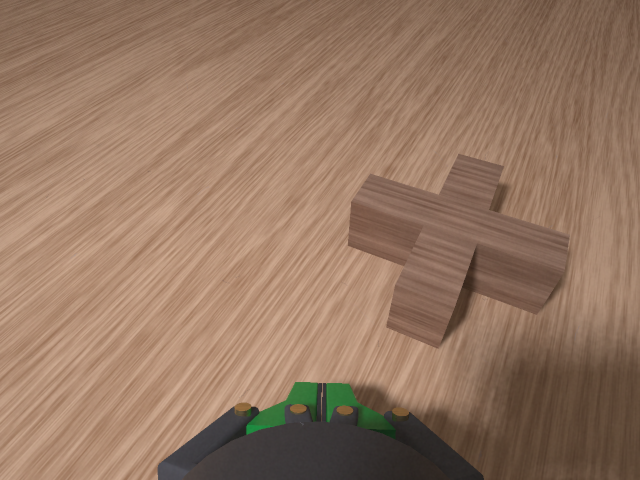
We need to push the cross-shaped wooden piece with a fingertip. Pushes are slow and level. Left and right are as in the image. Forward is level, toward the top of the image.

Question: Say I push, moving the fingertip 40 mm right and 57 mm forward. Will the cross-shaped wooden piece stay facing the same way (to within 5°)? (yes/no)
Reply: yes

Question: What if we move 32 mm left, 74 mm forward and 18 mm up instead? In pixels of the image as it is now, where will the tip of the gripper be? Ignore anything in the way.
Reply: [243, 216]
